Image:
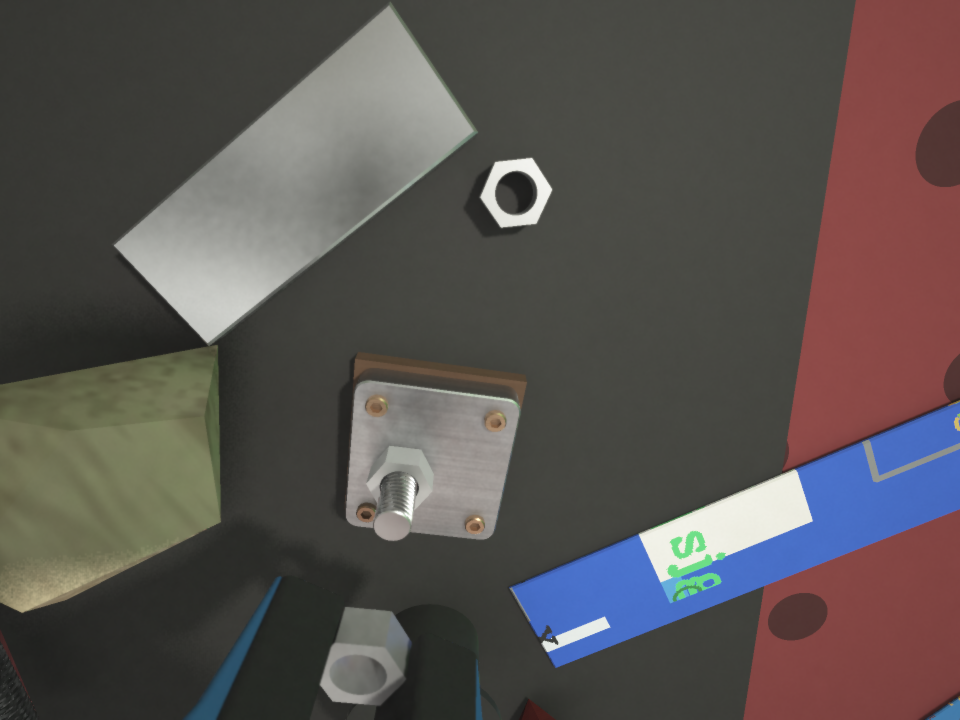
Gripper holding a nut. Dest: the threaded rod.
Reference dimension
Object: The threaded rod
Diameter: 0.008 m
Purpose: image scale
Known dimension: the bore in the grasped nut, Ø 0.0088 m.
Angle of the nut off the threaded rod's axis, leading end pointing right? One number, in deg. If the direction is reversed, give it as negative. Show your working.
Leading end at x=367, y=636
10 mm back along its center line: x=353, y=695
If it were straight, that would be at x=355, y=696
The difference has a component of 1.9 px left
At about 6.87 px/mm, that's 1.9 / 6.87 = 0.3 mm
Its rear end leans asin(0.3 / 10) = 2° that way, so its leading end points right
Answer: 2
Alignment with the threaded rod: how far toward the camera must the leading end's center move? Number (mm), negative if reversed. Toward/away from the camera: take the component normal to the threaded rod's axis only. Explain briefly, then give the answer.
Leading end at x=367, y=636, threaded rod at x=391, y=526
Gap along the axis ≈ 22.2 mm
Pushed straight on, it lands at x=386, y=540
Its miss has a component of 14.4 px away from the camera
Scale that way ≈ 3.87 px/mm
Offset = 14.4 / 3.87 = 3.7 mm
Answer: 3.7
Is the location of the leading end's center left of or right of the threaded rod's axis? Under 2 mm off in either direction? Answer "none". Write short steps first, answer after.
Leading end at x=367, y=636, threaded rod at x=391, y=526
Gap along the axis ≈ 22.2 mm
Pushed straight on, it lands at x=386, y=540
Its miss has a component of 3.2 px left
Scale that way ≈ 4.96 px/mm
Offset = 3.2 / 4.96 = 0.6 mm
Answer: none
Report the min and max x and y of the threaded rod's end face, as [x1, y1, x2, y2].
[372, 511, 411, 541]
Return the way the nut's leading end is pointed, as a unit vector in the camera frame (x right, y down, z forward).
[0.00, -0.37, 0.93]
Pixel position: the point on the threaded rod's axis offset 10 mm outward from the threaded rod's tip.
x=384, y=564
